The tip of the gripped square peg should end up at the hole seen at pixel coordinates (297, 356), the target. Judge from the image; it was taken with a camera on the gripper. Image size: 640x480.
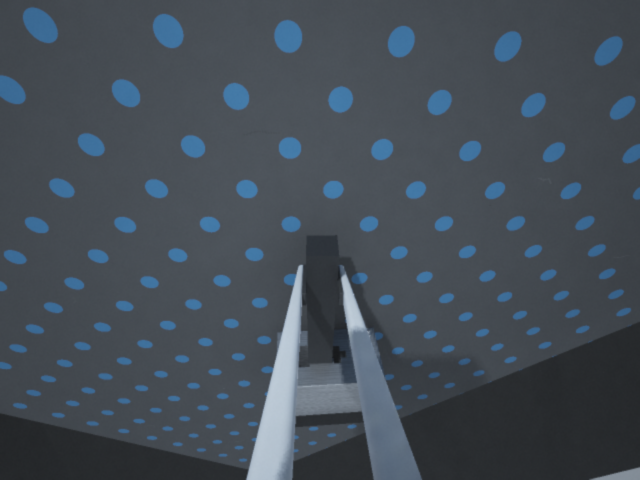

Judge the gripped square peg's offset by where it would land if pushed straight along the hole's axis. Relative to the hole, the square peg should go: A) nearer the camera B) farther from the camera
A
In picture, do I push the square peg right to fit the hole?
No
